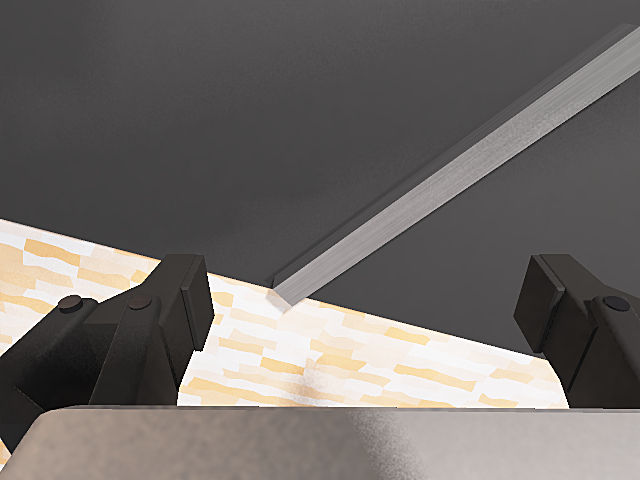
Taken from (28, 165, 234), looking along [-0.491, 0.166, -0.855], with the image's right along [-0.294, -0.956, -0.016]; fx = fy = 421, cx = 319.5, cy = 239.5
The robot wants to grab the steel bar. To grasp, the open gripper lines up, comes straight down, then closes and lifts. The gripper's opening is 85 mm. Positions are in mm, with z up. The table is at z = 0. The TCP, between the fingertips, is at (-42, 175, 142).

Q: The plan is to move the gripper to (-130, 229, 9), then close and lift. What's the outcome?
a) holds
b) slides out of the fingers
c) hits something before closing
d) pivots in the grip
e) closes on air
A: d

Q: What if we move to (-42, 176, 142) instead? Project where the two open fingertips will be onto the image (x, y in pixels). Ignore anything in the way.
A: (205, 286) and (515, 287)

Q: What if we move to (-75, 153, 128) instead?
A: (321, 321) and (579, 321)
